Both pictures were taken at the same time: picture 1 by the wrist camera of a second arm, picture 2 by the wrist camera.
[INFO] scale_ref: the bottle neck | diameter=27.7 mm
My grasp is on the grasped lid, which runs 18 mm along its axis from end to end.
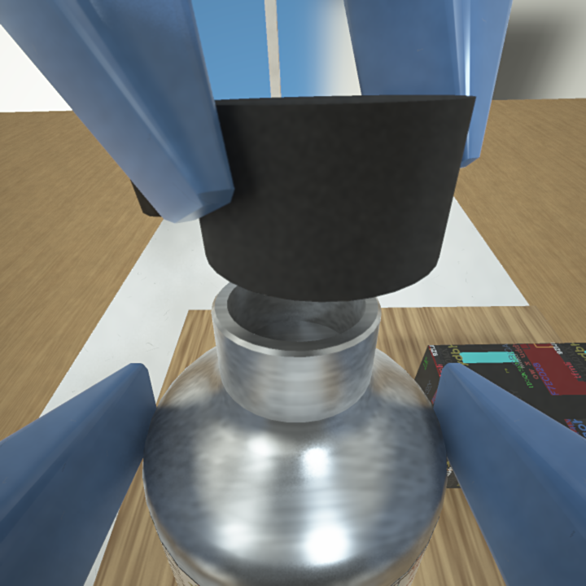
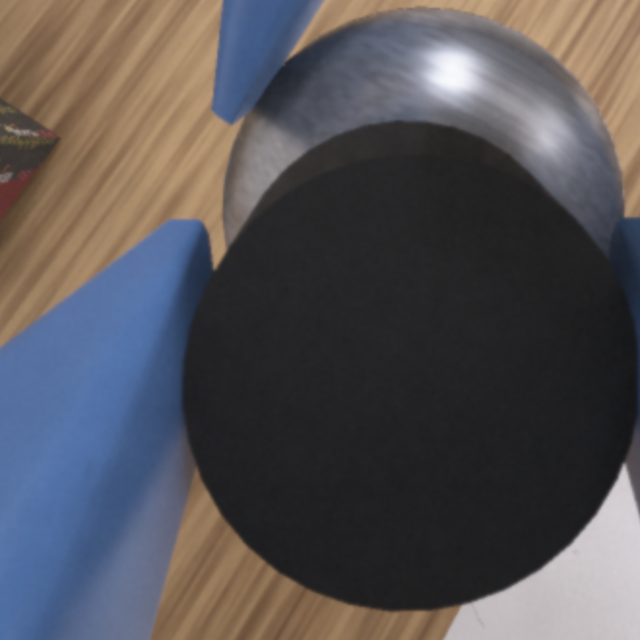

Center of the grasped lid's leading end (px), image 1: (319, 241)
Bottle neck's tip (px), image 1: (296, 298)
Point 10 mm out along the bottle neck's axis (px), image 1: (296, 241)
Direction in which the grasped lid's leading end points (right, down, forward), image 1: [0.02, 0.86, 0.52]
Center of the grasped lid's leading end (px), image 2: (405, 292)
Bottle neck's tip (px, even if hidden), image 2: (428, 279)
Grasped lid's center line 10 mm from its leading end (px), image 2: (409, 335)
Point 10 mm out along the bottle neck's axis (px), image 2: (431, 316)
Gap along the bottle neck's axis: 10 mm
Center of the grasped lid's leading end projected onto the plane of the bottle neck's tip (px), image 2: (405, 258)
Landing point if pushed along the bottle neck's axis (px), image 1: (316, 300)
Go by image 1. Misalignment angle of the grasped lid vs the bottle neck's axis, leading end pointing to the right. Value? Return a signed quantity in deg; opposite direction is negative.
1
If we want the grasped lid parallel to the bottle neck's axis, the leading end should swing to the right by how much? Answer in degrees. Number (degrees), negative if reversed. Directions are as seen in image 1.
-1
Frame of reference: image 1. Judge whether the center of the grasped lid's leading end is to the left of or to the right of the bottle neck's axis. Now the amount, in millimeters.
Right, 3 mm
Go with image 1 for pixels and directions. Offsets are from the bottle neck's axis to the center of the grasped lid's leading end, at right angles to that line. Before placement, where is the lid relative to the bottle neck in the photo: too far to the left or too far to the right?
It's too far to the right.
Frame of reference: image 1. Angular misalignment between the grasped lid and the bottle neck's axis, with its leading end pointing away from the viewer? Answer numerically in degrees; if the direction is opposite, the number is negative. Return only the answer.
2
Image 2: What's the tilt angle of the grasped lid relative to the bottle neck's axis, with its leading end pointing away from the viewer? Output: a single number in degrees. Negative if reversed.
1
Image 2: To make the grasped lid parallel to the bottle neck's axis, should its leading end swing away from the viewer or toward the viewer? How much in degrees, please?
Toward, 1 deg
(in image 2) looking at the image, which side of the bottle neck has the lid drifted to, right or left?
left
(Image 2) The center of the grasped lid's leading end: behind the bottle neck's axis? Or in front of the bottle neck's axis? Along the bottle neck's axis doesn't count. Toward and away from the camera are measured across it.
In front
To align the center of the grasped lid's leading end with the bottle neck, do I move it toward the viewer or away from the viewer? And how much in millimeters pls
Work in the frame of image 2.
Away, 2 mm
